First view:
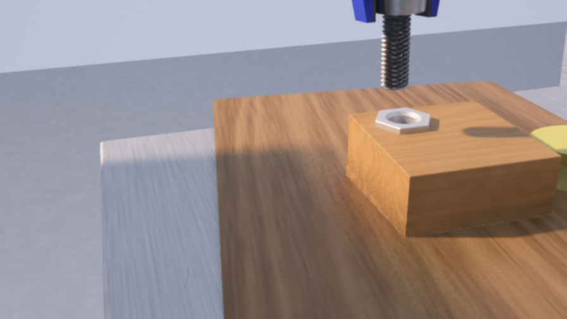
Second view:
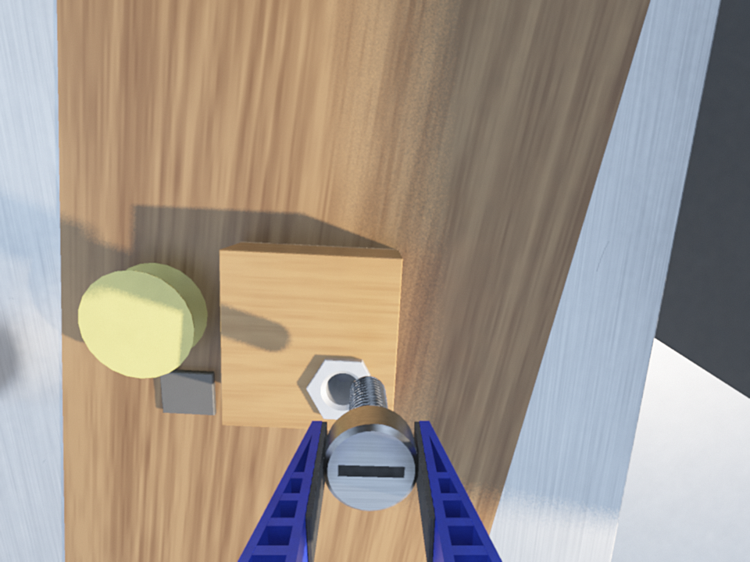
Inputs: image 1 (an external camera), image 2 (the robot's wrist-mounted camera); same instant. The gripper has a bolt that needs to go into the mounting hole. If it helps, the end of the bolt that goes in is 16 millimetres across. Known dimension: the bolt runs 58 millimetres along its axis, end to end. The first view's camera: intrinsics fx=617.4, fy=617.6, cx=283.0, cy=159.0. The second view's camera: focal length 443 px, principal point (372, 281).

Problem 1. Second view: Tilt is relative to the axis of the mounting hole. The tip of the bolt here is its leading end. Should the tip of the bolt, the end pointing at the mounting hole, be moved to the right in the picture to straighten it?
Yes
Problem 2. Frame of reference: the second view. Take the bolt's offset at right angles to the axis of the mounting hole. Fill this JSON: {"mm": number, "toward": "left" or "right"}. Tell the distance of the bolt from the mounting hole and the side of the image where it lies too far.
{"mm": 11.7, "toward": "right"}
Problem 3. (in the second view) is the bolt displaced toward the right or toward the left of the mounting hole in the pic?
toward the right
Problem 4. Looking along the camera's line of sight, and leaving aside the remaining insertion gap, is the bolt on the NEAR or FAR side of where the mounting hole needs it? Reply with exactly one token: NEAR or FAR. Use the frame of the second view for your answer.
NEAR
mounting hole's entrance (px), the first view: (403, 117)
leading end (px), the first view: (394, 86)
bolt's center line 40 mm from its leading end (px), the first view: (396, 15)
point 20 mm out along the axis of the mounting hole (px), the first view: (405, 85)
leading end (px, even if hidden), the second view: (367, 391)
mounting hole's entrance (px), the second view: (342, 391)
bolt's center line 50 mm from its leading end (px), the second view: (370, 457)
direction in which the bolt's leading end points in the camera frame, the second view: [-0.03, -0.18, 0.98]
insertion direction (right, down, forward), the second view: [0.00, -0.19, 0.98]
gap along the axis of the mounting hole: 24.6 mm
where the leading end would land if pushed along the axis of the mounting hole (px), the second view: (368, 370)
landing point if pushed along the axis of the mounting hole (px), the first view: (392, 126)
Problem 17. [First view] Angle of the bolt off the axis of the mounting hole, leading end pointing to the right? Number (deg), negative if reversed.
1
